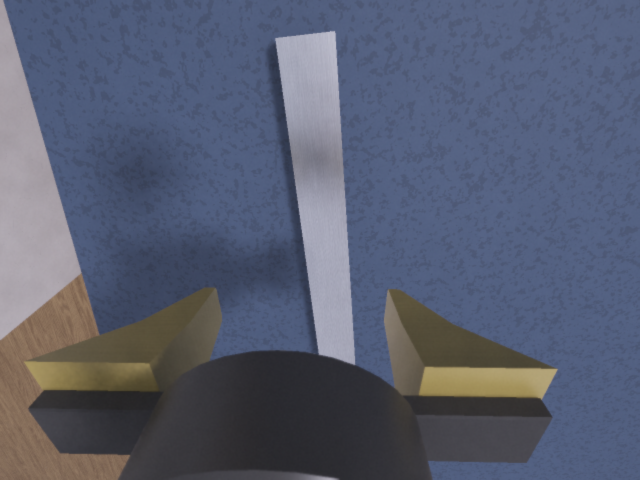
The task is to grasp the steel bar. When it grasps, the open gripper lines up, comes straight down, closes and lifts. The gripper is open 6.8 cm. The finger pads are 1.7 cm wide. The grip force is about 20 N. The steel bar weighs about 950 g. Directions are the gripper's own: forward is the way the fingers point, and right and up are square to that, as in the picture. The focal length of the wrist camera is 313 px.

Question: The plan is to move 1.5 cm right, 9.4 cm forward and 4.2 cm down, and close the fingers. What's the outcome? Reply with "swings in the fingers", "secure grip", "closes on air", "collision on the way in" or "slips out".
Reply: secure grip

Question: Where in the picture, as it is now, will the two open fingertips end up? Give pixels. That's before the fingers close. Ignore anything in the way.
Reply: [287, 264] and [379, 264]

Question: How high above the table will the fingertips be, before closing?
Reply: 0.6 cm

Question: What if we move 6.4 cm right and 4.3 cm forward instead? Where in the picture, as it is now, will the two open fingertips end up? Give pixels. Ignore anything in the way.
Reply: [364, 250] and [495, 251]

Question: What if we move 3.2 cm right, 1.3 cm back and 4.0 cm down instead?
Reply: [298, 395] and [456, 398]

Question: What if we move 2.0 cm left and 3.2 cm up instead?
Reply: [151, 234] and [338, 234]

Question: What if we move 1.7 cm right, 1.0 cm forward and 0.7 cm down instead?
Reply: [267, 301] and [419, 302]
